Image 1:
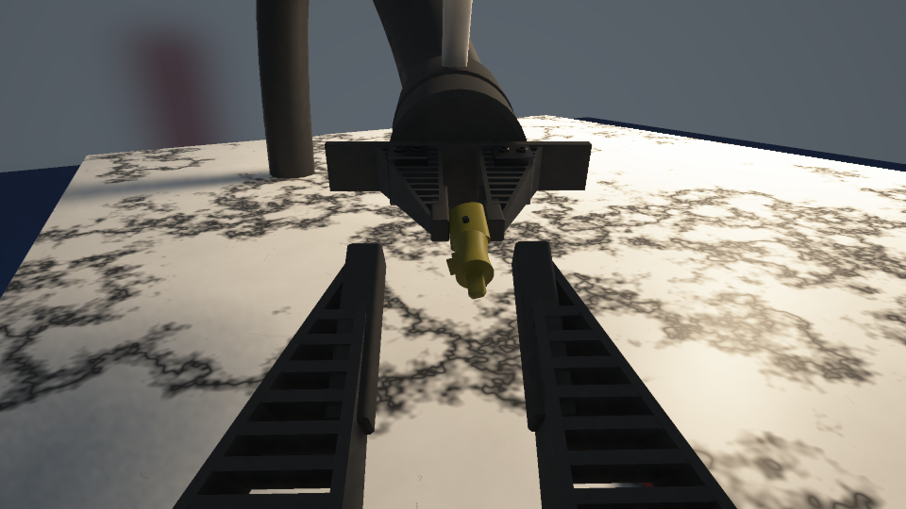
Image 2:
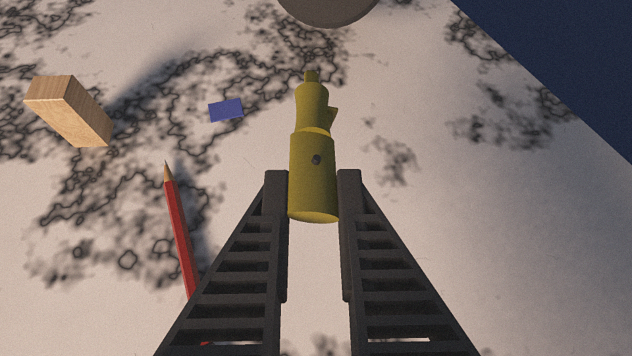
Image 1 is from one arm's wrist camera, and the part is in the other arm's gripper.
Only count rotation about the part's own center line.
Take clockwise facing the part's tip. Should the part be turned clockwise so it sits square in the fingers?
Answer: Yes

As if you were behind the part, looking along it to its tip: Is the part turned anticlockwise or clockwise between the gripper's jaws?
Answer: Clockwise

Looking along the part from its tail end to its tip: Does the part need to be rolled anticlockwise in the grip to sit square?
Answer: Yes
